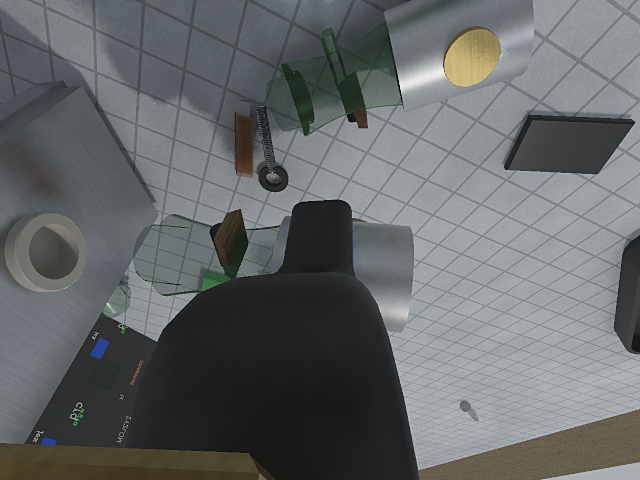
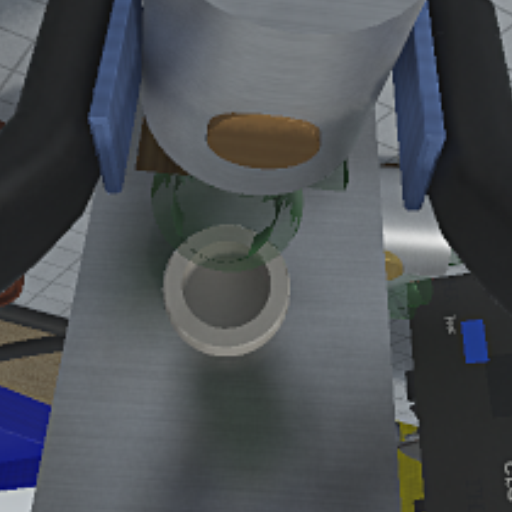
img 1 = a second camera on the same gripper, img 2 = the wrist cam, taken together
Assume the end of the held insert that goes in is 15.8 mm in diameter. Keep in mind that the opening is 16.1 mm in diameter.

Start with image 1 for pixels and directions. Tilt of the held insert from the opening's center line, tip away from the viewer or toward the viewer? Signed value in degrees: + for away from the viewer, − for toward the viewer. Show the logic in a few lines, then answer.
If it were straight, the held insert would be seen about 56° from end-on
It's seen about 58° from end-on
Its back end leans 58 - 56 = 2° away from the viewer, so its tip points toward the viewer
Final answer: -2
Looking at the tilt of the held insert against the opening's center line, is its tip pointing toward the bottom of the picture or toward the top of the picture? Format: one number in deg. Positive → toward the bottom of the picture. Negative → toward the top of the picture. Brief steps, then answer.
Tip at [150, 252]
50 mm back along its center line: [332, 271]
If it were straight, that would be at [332, 244]
The difference has a component of 27.0 px toward the bottom of the picture
At about 3.9 px/mm, that's 27.0 / 3.9 = 6.9 mm
Its back end leans asin(6.9 / 50) = 8° that way, so its tip points toward the top of the picture
Final answer: -8
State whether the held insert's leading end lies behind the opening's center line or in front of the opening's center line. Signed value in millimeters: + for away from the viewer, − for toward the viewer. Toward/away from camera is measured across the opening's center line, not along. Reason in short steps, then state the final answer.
Image 1: tip at [150, 252], opening at [55, 251]
Image 2: tip at [223, 212], opening at [226, 283]
Let g be the gap along the axis, d the offset away from image 1's camera, and s the offset downward in image 1
s ≈ 1.5 mm
In image 1 it looks 20.6 mm out along the axis: 0.7 g + 0.71 d - 0.01 s = 20.6
In image 2 it looks -0.2 mm across the axis (right is positive): 0.77 d + 0.64 s = -0.2
Solving: g = 31.0 mm, d = -1.5 mm
Final answer: -1.5
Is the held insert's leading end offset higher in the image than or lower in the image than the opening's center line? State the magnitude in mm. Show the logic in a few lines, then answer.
Tip at [150, 252], opening at [55, 251]
Gap along the axis ≈ 30.9 mm
Pushed straight in, it lands at [51, 257]
Its miss has a component of 5.4 px toward the bottom of the picture
Scale that way ≈ 3.46 px/mm
Offset = 5.4 / 3.46 = 1.6 mm
Final answer: 1.6 mm lower
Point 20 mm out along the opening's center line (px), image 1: [118, 248]
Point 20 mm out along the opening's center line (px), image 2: [225, 231]
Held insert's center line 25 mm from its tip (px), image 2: [242, 135]
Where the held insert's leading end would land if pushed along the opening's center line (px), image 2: [225, 295]
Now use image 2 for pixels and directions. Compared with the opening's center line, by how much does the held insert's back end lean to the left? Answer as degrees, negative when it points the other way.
-6
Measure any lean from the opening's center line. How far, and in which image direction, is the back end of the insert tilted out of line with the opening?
6° to the right
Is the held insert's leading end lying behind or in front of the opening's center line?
In front
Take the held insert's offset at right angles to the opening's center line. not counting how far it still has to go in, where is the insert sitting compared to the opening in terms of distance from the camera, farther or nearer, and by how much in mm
nearer, 2.2 mm
